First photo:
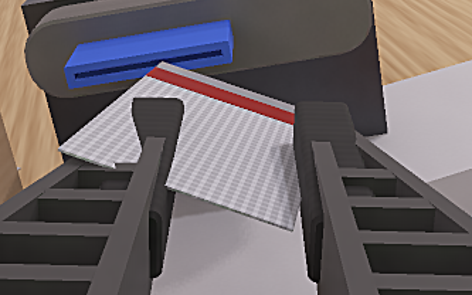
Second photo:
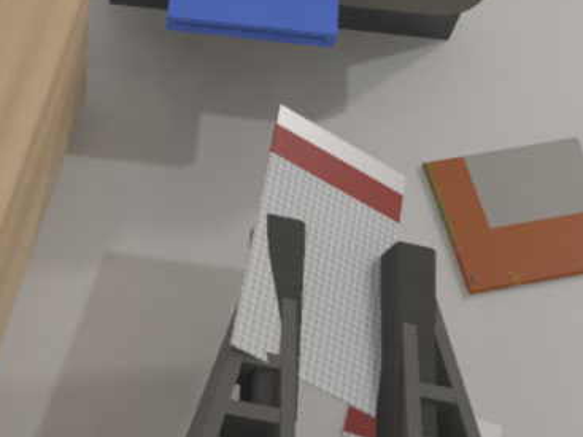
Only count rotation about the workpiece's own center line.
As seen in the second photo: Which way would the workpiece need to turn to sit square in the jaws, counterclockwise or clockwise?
counterclockwise
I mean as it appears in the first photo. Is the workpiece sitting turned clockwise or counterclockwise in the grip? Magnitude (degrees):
clockwise, 15 degrees
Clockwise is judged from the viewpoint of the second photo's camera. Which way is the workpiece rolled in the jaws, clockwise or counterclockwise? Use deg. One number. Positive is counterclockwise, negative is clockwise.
-15
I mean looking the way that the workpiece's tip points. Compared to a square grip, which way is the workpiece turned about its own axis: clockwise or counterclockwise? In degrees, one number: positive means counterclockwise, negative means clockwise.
-15
